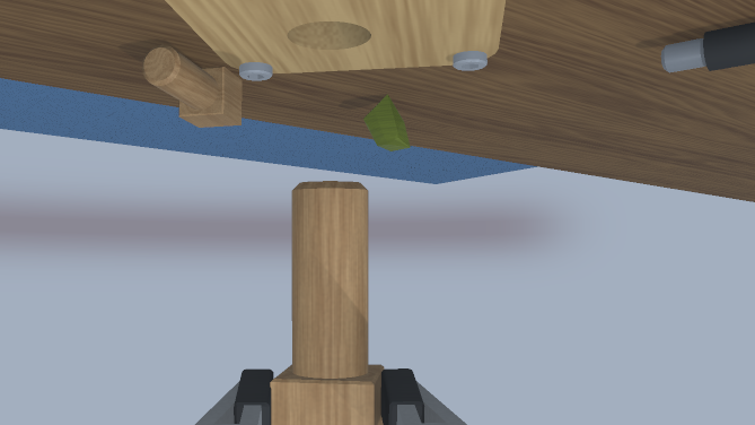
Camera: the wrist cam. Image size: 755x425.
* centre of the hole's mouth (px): [329, 36]
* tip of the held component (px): [329, 183]
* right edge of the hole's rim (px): [371, 36]
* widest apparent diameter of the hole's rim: 84 px
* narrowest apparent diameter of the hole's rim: 29 px
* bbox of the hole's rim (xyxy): [287, 21, 371, 49]
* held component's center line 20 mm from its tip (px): [330, 291]
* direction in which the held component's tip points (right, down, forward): [0.00, -1.00, -0.01]
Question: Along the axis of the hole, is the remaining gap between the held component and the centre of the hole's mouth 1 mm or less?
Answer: no
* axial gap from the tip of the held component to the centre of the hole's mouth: 27.9 mm
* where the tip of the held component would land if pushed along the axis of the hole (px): [329, 35]
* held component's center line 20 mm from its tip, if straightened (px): [330, 292]
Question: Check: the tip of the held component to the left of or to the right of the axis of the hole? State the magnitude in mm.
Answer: 0.1 mm right
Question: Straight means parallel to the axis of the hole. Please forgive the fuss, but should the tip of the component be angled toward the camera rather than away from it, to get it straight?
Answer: No
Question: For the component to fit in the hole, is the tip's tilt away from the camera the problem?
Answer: No
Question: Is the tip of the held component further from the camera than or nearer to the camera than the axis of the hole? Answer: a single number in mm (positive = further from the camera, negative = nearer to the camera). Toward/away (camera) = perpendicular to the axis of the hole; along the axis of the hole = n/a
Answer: -0.7
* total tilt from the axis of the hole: 5 degrees
